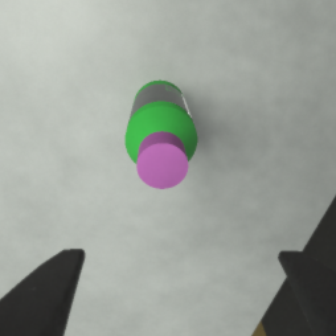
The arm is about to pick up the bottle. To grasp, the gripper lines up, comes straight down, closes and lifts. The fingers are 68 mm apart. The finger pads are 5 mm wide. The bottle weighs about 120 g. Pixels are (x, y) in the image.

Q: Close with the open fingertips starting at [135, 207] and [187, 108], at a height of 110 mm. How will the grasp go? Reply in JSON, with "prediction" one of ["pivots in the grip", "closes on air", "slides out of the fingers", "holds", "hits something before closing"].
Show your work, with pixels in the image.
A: Way in: clear.
The fingers overlap it by 6 mm from their tips.
Width at the pads: 27 mm
Once gripped, the pads press on it head-on.
Weight: about 120 g
Center of mass: [160, 125], 3 mm horizontally from the middle of where it's gripped
The pads can hold that.
Answer: {"prediction": "holds"}
